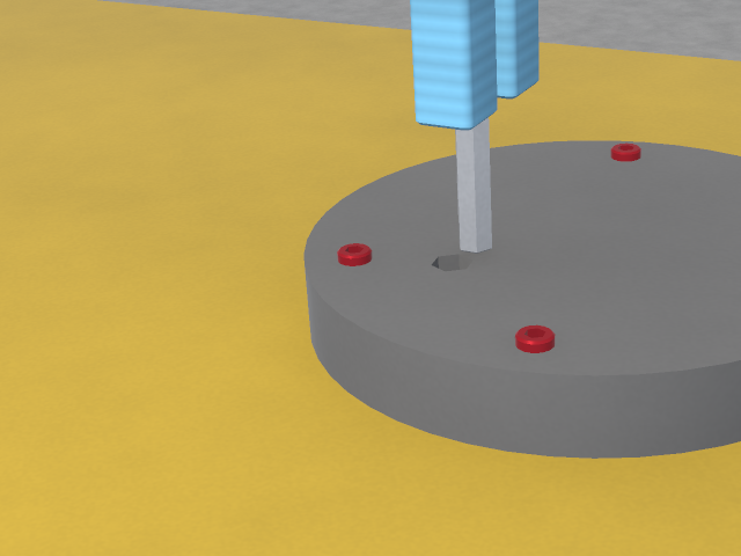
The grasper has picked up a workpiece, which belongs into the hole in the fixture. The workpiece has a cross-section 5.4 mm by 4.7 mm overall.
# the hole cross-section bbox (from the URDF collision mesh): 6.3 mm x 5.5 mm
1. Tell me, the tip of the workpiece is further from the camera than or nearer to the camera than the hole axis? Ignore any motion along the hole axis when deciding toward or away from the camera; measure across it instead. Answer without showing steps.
Further

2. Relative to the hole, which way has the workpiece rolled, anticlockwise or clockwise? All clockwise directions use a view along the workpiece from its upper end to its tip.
Anticlockwise

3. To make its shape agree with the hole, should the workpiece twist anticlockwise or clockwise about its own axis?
Clockwise

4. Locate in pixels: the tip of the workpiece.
(475, 247)

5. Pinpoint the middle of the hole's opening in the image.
(452, 262)

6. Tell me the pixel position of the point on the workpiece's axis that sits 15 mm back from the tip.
(472, 152)

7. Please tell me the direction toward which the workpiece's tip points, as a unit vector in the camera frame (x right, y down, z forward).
[0.06, 0.91, 0.42]

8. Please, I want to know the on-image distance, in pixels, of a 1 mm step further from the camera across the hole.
2.8

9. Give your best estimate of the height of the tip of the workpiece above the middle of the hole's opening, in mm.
1.1 mm

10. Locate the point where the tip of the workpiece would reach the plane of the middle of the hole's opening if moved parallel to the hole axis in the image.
(475, 254)
